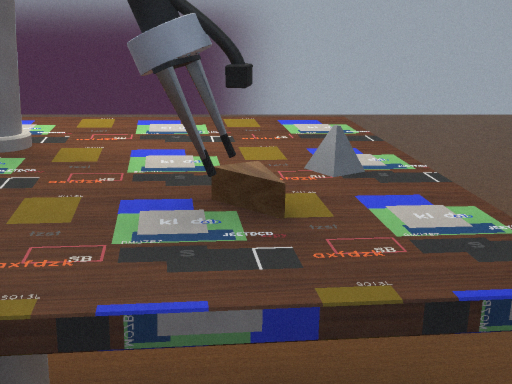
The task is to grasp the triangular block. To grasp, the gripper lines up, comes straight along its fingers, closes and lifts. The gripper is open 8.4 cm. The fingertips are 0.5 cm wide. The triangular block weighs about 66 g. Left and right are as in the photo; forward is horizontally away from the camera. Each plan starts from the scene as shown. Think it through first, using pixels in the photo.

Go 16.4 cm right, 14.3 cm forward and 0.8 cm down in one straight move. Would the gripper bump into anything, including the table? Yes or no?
Path of the gripper's tip: (223, 165) to (353, 148)
Height above the table: 3.8 cm to 3.0 cm
After 2.5 cm, a finger hits the triangular block at (233, 171).
Answer: Yes

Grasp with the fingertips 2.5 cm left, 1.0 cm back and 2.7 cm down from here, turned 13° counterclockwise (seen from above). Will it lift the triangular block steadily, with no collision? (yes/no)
Open fingertips: (201, 181) and (198, 201)
Their height above the table: 1.1 cm
Way in: clear.
Between the pads: nothing. They close 1.2 cm to the side of it.
Answer: no

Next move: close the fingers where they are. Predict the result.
Open fingertips: (213, 174) and (232, 157)
Their height above the table: 3.8 cm
Way in: clear.
The fingers overlap it by 0.1 cm from their tips.
They meet a corner or a slope.
That's too steep for friction to hold.
Answer: It slips out as the fingers close.
